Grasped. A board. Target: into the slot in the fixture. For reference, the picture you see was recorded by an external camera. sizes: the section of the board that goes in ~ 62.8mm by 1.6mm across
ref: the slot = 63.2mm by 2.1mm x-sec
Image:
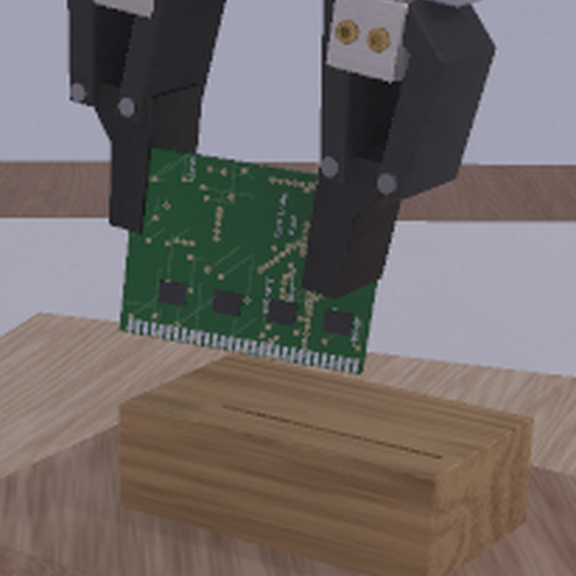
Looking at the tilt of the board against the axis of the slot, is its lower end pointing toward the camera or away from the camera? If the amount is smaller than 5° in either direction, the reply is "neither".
neither

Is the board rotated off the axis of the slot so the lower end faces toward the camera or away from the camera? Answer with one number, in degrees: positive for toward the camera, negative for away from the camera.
-3.7

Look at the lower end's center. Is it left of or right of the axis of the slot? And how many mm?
Left, 22.7 mm

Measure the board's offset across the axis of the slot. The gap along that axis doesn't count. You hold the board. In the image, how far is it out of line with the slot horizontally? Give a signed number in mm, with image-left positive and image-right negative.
+22.7 mm

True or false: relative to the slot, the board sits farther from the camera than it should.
True

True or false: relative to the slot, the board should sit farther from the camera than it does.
False

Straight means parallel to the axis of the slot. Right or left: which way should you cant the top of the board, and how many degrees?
Left, 6.0 degrees

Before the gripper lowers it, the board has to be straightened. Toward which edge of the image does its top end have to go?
Left

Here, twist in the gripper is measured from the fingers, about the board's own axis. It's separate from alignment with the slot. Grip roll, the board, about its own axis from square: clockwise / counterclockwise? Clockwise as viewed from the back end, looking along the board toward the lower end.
Counterclockwise

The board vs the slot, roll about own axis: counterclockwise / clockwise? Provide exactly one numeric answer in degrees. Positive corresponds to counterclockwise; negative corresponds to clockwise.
+23.0

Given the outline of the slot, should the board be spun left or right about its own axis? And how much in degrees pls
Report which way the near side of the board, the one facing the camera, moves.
Left, 23.0°

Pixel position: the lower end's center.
(240, 352)

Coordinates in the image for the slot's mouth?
(328, 431)

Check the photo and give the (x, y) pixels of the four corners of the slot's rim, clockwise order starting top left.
(222, 407), (227, 405), (441, 455), (437, 458)

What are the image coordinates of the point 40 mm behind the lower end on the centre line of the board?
(259, 199)

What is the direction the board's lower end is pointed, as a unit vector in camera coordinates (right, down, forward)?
[-0.10, 0.88, 0.46]

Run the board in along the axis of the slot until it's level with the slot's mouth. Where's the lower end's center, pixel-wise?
(238, 408)

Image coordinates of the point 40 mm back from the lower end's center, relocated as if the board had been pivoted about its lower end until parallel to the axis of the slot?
(243, 195)
